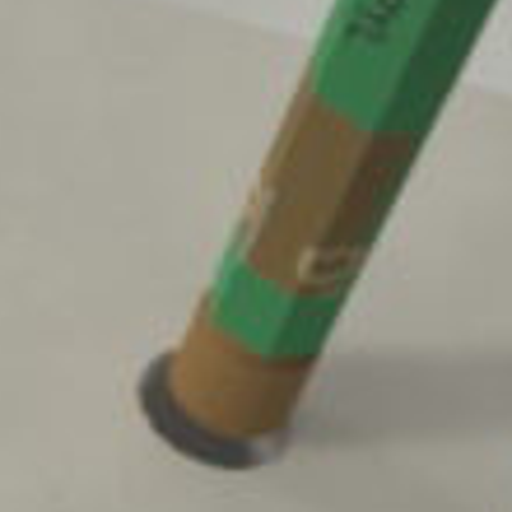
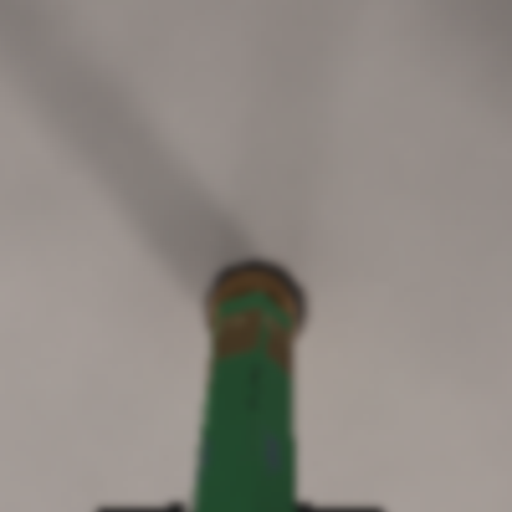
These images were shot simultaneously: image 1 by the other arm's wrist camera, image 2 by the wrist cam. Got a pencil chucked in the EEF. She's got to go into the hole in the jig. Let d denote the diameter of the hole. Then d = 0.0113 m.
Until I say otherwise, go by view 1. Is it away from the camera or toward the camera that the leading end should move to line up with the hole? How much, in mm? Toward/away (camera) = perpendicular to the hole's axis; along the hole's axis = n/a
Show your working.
View 1: leading end at (226, 400), hole at (219, 406)
View 2: leading end at (252, 308), hole at (256, 308)
Let g be the gap along the axis, d the offset away from view 1's camera, and s the offset to the right in view 1
s ≈ 0.3 mm
In view 1 it looks 0.6 mm out along the axis: 0.73 g + 0.68 d = 0.6
In view 2 it looks -0.5 mm across the axis (right is positive): -1.0 d + 0.01 s = -0.5
Solving: g = 0.4 mm, d = 0.5 mm
Answer: toward, 0.5 mm

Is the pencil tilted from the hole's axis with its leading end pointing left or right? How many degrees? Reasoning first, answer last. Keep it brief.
Leading end at (226, 400)
30 mm back along its center line: (377, 77)
If it were straight, that would be at (355, 78)
The difference has a component of 20.5 px right
At about 15.67 px/mm, that's 20.5 / 15.67 = 1.3 mm
Its rear end leans asin(1.3 / 30) = 2° that way, so its leading end points left
Answer: left, 2 degrees

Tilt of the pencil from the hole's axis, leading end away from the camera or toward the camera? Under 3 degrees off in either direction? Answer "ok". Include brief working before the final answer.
Leading end at (226, 400)
30 mm back along its center line: (377, 77)
If it were straight, that would be at (355, 78)
The difference has a component of 9.7 px away from the camera
At about 8.71 px/mm, that's 9.7 / 8.71 = 1.1 mm
Its rear end leans asin(1.1 / 30) = 2° that way, so its leading end points toward the camera
Answer: ok

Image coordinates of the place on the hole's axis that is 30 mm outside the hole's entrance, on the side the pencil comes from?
(348, 85)

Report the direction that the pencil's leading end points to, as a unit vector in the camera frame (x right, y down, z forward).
[-0.31, 0.67, 0.68]

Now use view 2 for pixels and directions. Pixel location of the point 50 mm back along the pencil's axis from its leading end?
(244, 471)

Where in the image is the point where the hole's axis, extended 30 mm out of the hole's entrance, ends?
(265, 407)

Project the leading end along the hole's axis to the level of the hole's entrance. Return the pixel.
(252, 307)

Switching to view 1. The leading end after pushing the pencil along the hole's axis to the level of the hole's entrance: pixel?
(224, 404)

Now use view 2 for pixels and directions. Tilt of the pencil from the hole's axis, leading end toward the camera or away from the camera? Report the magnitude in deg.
away, 3 degrees
